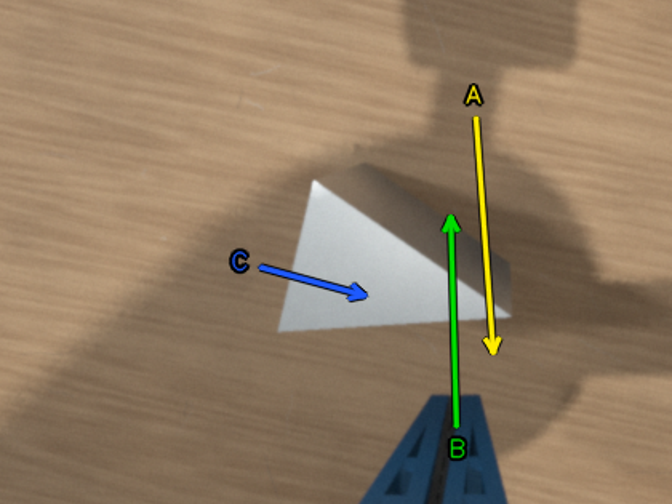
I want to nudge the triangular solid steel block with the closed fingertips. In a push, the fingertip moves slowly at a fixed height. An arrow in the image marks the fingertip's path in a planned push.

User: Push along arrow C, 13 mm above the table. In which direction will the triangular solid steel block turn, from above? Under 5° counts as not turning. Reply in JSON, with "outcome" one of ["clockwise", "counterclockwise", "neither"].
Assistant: {"outcome": "counterclockwise"}
